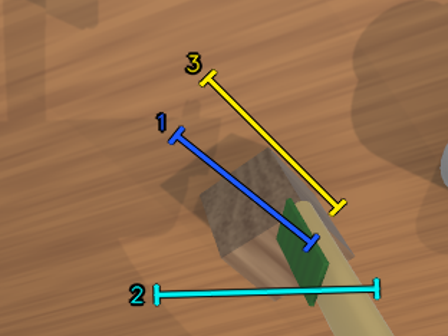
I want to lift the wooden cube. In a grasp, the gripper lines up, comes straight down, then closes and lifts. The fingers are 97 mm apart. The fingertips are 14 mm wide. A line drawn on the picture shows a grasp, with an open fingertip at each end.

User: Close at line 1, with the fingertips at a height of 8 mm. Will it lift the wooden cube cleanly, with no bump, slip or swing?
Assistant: Yes
